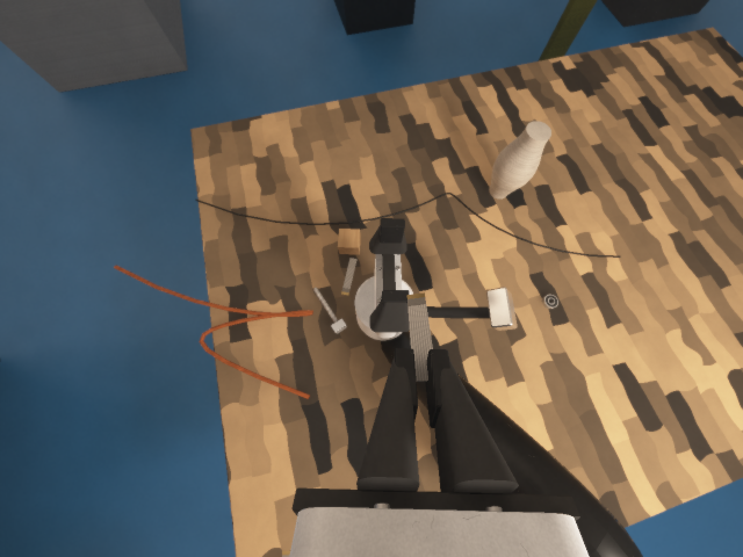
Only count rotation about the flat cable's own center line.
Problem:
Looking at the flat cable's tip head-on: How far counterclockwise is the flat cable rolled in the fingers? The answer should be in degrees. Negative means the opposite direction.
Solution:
-13
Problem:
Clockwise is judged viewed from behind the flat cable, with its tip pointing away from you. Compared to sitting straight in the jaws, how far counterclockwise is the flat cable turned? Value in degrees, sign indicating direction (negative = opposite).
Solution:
13
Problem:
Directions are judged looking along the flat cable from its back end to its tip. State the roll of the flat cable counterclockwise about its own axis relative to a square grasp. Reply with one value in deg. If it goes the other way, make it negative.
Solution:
13
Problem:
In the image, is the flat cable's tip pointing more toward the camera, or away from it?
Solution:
Away
